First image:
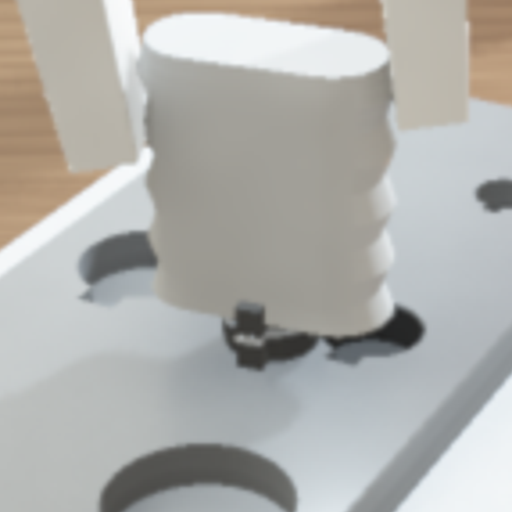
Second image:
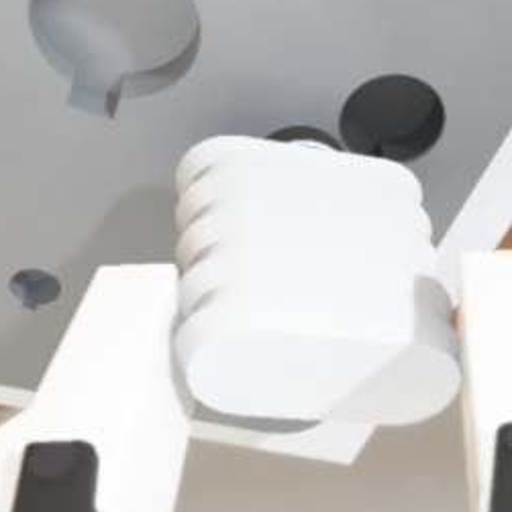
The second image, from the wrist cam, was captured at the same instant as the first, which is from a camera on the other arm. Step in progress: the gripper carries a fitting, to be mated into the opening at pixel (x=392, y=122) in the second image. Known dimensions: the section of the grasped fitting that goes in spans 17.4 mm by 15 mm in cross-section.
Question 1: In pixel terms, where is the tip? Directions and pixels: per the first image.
[272, 337]
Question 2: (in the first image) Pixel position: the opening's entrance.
[371, 328]
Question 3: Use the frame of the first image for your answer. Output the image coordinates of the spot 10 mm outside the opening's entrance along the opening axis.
[372, 270]
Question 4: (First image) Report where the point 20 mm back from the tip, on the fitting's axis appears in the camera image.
[269, 216]
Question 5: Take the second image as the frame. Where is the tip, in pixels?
[299, 165]
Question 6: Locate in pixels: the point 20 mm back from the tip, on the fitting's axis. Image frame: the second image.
[310, 247]
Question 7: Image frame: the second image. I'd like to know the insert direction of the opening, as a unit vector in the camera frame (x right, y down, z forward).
[-0.18, -0.71, 0.68]
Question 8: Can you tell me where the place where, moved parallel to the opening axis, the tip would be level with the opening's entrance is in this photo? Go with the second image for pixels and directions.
[298, 159]
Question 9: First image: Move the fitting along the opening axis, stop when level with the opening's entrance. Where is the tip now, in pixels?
[272, 345]
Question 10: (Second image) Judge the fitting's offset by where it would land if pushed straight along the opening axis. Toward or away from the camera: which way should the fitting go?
Toward the camera
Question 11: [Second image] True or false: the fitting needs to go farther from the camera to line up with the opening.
False
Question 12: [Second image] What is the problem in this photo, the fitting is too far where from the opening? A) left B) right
A
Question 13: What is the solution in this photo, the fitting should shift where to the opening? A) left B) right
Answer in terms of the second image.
B
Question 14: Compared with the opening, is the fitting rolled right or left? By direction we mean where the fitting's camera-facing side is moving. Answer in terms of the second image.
left
